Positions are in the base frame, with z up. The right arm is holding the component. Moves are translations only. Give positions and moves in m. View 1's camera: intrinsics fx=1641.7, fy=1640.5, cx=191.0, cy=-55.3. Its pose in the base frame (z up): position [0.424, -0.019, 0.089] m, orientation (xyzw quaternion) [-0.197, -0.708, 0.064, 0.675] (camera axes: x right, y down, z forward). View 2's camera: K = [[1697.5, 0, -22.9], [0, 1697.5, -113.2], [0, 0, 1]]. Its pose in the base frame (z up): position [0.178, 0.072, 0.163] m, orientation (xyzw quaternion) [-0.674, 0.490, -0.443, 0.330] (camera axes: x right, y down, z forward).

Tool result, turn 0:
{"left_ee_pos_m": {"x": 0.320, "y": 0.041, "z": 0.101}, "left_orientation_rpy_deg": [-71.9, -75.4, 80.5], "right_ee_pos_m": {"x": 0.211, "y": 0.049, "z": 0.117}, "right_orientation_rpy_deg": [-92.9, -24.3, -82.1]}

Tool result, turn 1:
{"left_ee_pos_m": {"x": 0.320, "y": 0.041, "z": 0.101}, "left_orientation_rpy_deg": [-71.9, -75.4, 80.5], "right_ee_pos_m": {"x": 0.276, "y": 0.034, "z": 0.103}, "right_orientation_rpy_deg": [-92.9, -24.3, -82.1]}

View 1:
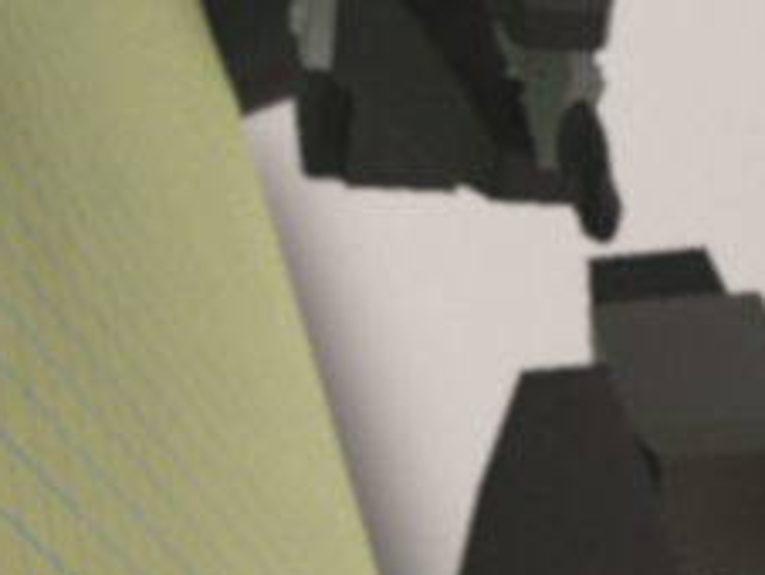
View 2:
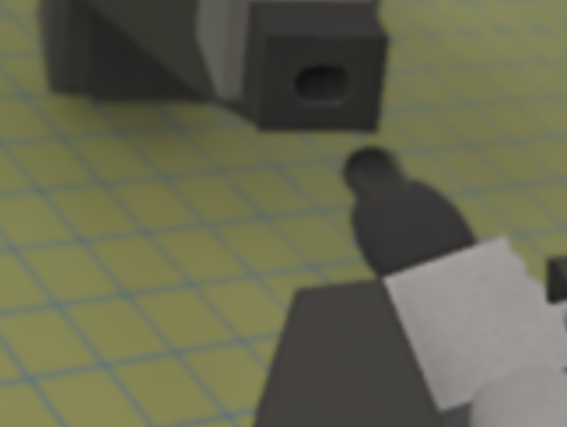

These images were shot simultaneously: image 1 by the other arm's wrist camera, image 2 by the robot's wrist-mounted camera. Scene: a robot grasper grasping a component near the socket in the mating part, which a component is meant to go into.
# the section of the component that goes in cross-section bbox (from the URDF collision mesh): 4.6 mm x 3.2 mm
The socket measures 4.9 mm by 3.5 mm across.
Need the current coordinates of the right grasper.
{"x": 0.276, "y": 0.034, "z": 0.103}

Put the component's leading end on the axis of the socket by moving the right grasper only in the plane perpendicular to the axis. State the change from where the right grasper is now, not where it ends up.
{"x": 0.000, "y": 0.001, "z": 0.001}

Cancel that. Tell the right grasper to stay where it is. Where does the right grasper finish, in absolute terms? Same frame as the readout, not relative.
{"x": 0.276, "y": 0.034, "z": 0.103}

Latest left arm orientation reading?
[-71.9, -75.4, 80.5]
